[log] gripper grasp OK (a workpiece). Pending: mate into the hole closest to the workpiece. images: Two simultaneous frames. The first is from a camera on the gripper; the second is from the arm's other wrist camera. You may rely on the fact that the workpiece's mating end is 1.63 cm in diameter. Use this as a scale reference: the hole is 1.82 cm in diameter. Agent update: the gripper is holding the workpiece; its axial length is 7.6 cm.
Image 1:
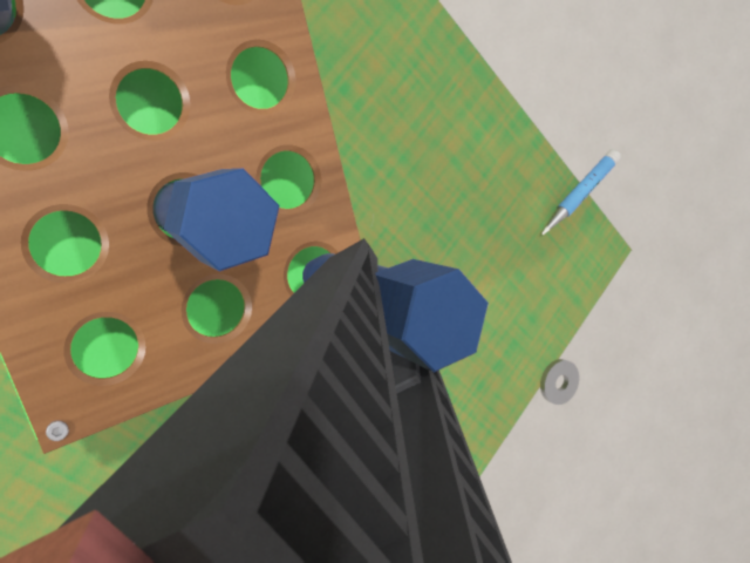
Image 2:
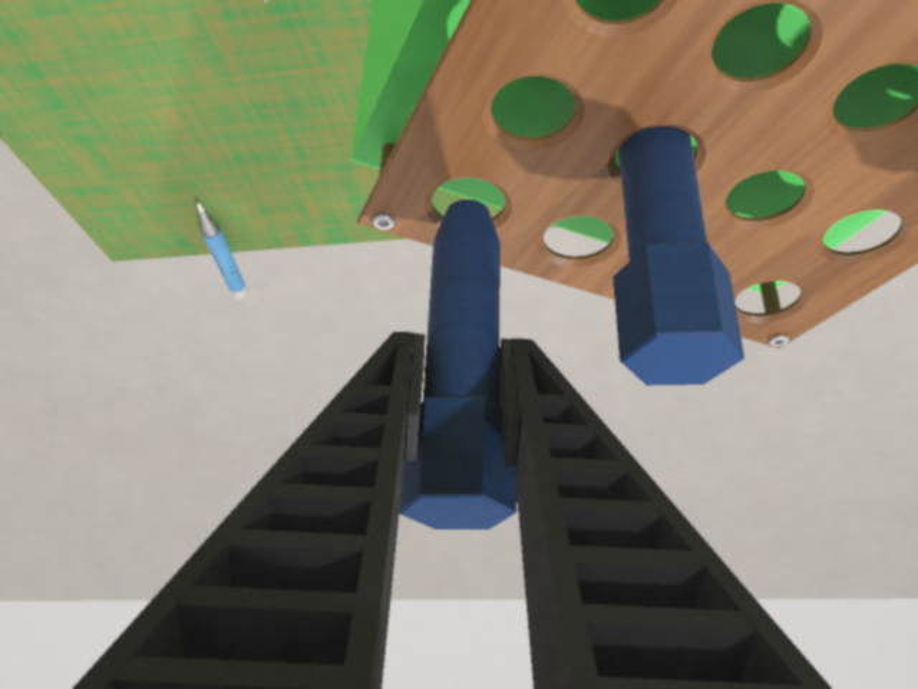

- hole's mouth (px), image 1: [315, 274]
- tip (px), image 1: [317, 275]
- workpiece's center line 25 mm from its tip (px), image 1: [349, 286]
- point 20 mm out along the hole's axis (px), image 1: [339, 283]
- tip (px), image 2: [467, 213]
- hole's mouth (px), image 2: [468, 206]
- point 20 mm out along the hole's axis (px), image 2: [465, 272]
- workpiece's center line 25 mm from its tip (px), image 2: [464, 298]
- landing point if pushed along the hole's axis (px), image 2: [468, 207]
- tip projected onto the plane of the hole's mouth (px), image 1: [315, 274]
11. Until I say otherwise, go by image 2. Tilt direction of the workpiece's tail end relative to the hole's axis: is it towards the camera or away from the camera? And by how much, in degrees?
0°
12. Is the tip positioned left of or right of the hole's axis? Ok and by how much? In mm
0.0 mm
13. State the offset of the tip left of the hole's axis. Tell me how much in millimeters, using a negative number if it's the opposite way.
0.0
